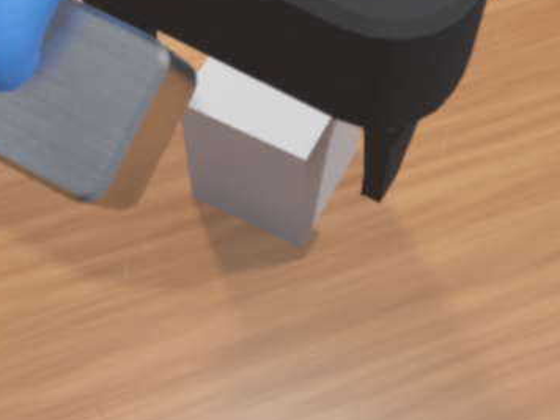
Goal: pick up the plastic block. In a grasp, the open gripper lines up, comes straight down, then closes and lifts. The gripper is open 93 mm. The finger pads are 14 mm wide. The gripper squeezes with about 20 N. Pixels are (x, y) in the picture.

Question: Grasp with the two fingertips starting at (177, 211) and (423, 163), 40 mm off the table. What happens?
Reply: It slips out as the fingers close.
